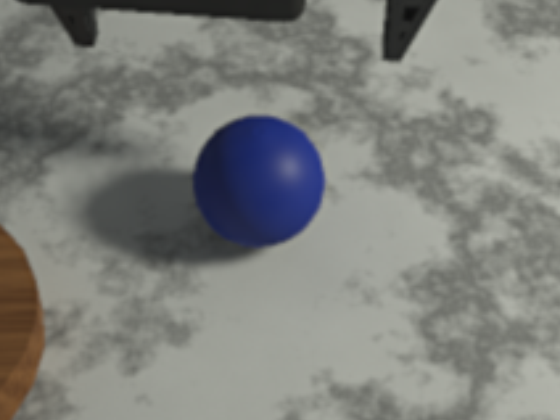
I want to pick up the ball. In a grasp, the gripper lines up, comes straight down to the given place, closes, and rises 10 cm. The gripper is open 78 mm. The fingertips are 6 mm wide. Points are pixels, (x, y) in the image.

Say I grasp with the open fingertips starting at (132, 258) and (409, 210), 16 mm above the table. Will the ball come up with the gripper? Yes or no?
No
